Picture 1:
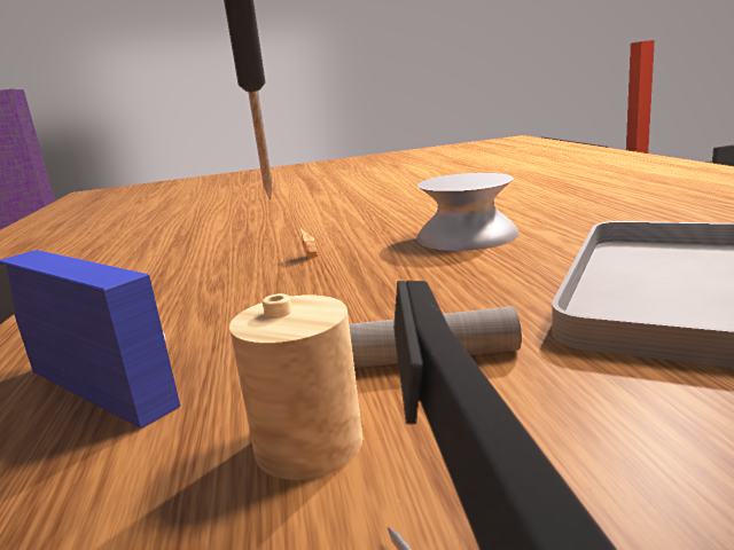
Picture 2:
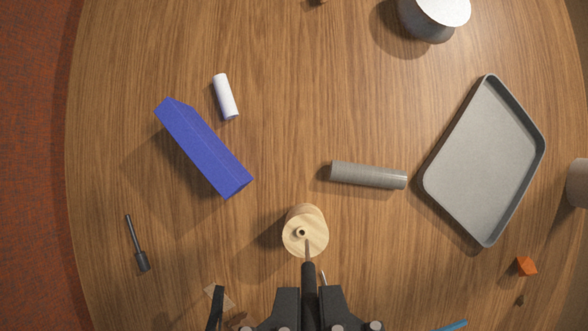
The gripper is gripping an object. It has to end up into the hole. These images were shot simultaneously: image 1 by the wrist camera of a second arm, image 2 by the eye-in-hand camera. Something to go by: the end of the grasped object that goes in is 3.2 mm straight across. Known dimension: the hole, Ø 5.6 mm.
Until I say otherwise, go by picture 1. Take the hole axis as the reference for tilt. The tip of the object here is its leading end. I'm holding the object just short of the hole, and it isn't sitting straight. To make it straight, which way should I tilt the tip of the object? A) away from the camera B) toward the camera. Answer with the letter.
B
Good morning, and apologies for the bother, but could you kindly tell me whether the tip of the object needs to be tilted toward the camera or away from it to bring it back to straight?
Toward
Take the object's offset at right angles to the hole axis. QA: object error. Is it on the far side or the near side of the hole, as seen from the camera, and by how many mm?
Far side, 5.7 mm
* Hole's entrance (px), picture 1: (275, 298)
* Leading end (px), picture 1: (270, 199)
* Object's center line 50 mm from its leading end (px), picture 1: (245, 41)
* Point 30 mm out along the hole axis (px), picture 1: (261, 214)
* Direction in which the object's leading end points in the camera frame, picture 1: [0.07, 0.88, 0.46]
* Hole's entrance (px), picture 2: (301, 232)
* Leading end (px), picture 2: (306, 238)
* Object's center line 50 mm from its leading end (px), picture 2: (308, 279)
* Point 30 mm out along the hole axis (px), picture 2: (301, 244)
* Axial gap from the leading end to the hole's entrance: 3.36 cm
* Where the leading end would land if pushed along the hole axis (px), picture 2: (305, 226)
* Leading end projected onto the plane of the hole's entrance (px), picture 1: (284, 291)
